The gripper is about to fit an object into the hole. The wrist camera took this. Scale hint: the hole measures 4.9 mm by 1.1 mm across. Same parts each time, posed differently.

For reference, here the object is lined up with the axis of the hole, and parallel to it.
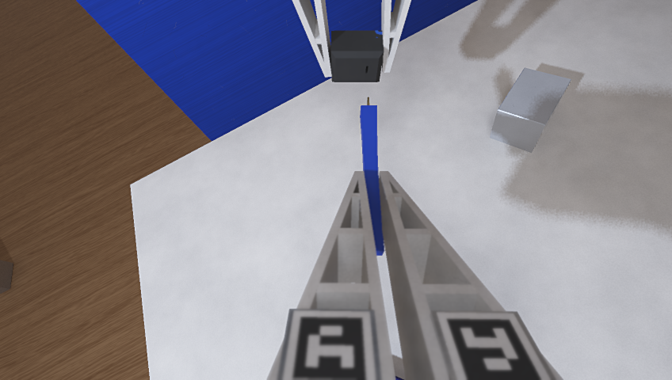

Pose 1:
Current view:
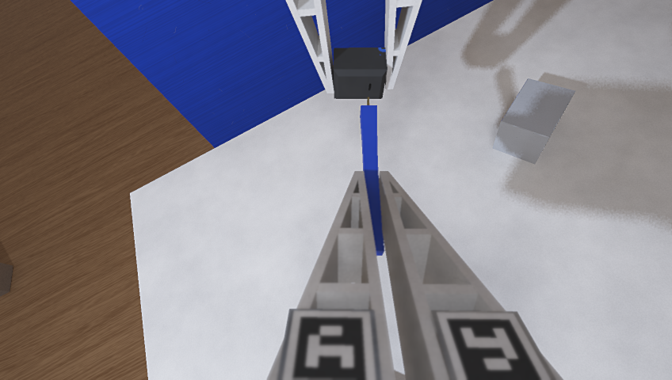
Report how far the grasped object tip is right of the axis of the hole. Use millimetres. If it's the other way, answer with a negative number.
-1.2

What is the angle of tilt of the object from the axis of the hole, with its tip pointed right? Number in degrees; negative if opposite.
0

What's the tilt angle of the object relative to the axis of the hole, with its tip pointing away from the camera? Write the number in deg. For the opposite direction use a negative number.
0
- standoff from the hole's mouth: 9.4 mm

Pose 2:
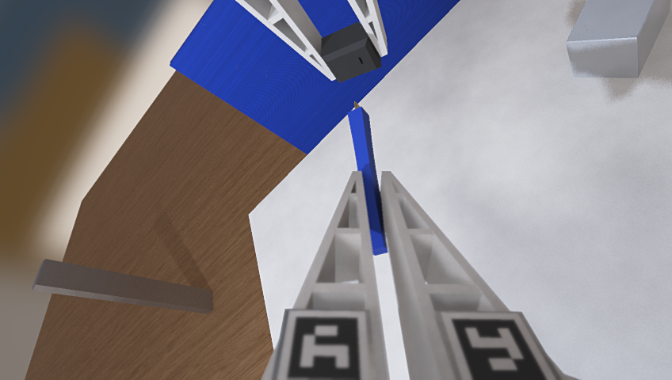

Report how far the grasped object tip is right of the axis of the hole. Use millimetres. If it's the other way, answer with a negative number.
-3.3

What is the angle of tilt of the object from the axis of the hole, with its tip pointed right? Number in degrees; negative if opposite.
-4

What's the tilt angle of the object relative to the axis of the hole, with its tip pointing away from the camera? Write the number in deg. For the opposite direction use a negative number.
2
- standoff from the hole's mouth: 25.5 mm

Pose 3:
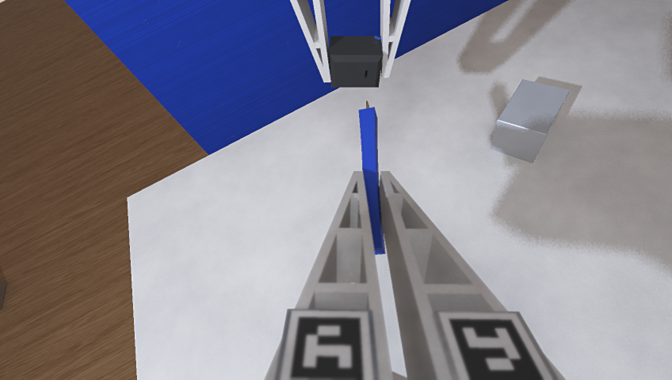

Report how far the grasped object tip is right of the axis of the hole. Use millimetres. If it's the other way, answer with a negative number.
0.2

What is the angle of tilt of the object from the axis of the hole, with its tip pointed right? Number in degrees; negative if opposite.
0

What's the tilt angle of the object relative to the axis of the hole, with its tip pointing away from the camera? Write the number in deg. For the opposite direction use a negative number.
0
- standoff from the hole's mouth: 16.4 mm

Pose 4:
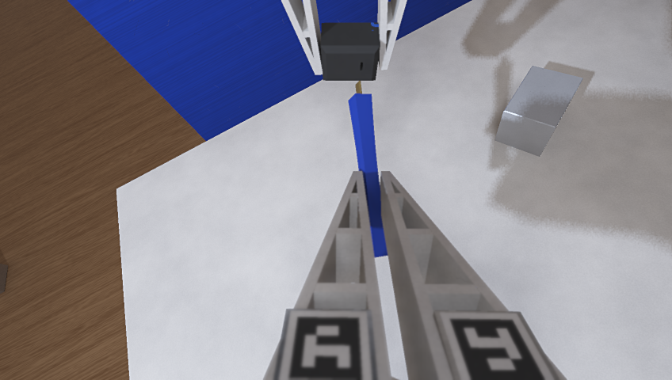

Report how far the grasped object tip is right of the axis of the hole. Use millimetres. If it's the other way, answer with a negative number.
-1.7

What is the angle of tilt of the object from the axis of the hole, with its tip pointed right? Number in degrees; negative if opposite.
-5

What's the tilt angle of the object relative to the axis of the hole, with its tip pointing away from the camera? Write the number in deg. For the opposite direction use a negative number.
-21
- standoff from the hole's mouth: 11.2 mm

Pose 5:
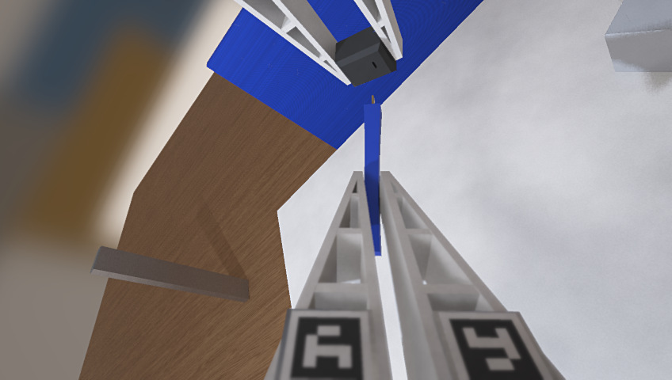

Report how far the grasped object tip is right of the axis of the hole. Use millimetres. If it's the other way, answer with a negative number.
-0.9

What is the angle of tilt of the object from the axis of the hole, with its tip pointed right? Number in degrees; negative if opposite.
1

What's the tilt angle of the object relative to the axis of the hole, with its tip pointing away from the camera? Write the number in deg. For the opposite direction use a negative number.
-2
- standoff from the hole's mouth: 22.4 mm

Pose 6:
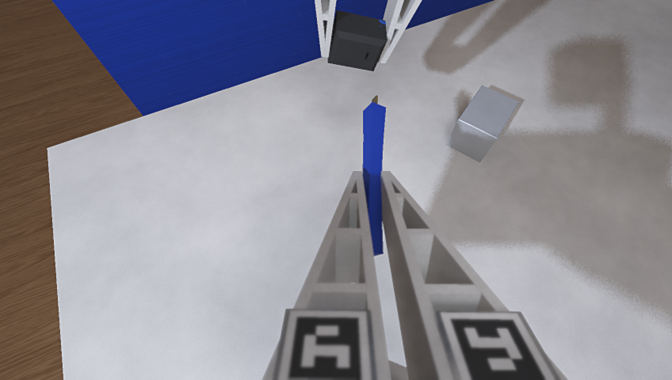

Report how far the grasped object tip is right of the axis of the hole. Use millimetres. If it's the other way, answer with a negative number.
3.0

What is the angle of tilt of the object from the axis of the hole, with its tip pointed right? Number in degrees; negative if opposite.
4

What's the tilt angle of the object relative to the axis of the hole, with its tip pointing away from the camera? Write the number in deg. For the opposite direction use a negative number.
-2
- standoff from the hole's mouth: 25.8 mm

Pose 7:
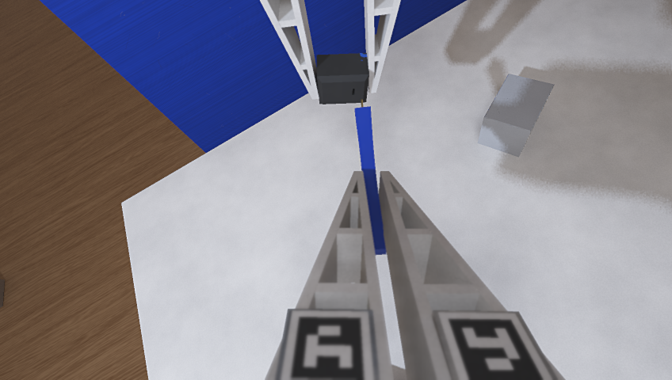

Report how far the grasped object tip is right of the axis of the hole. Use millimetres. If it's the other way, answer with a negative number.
3.7

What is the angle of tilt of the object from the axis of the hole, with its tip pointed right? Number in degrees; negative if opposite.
0

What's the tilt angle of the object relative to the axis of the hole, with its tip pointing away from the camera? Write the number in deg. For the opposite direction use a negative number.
3
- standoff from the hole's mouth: 10.2 mm
